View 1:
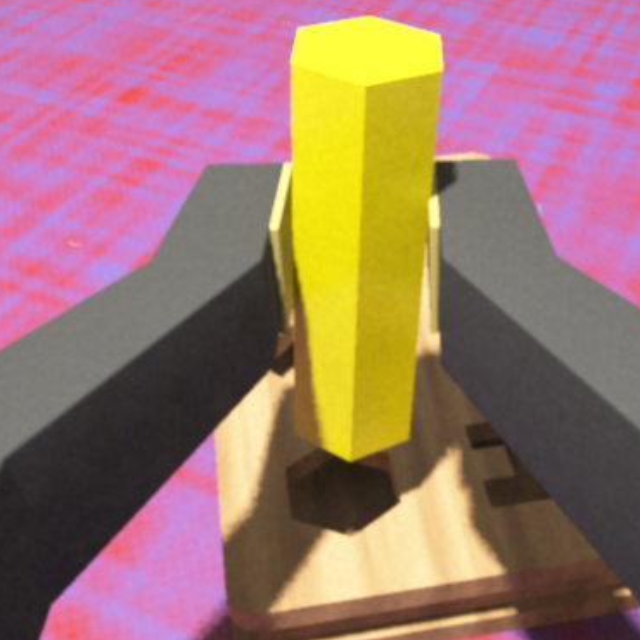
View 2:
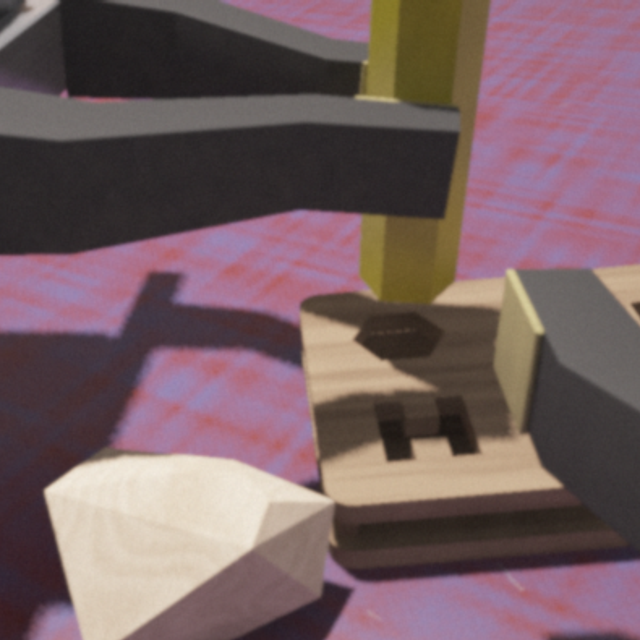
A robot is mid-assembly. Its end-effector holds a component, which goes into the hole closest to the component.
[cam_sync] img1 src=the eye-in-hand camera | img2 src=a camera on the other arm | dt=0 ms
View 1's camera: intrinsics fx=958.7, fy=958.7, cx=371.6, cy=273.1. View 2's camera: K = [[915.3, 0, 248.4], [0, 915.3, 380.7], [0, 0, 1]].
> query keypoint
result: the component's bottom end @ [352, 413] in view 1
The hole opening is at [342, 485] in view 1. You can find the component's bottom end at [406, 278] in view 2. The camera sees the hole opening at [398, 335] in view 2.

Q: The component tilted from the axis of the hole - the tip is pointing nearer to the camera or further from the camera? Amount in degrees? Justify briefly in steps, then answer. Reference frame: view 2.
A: If it were straight, the component would be seen about 59° from end-on
It's seen about 56° from end-on
Its rear end leans 59 - 56 = 3° nearer to the camera, so its tip points further from the camera
Answer: 3° further
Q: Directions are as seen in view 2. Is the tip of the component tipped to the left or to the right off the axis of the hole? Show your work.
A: Tip at [406, 278]
30 mm back along its center line: [419, 124]
If it were straight, that would be at [409, 121]
The difference has a component of 10.4 px to the right
At about 6.23 px/mm, that's 10.4 / 6.23 = 1.7 mm
Its rear end leans asin(1.7 / 30) = 3° that way, so its tip points to the left
Answer: Left
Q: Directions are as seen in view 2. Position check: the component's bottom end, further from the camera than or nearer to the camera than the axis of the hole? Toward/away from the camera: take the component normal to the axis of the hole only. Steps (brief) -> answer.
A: View 2: tip at [406, 278], hole at [398, 335]
View 1: tip at [352, 413], hole at [342, 485]
Let g be the gap along the axis, d the offset away from view 2's camera, and s the offset to the right in view 2
s ≈ 1.3 mm
In view 2 it looks 10.4 mm out along the axis: 0.82 g + 0.57 d = 10.4
In view 1 it looks 2.0 mm across the axis (right is positive): -1.0 d + 0.06 s = 2.0
Solving: g = 14.0 mm, d = -1.9 mm
Answer: Nearer
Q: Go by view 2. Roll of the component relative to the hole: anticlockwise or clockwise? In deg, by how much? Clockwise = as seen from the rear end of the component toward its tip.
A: 11° clockwise
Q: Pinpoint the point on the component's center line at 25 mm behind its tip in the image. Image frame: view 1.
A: [359, 265]
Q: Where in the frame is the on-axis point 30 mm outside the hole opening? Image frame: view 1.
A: [334, 334]
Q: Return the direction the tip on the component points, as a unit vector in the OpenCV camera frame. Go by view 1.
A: [-0.04, 0.81, 0.59]
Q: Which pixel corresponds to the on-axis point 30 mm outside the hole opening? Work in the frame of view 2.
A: [400, 194]
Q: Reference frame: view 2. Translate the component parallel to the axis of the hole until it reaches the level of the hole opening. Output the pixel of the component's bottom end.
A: [405, 341]
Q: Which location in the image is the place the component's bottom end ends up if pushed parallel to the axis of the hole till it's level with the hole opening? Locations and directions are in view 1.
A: [355, 478]
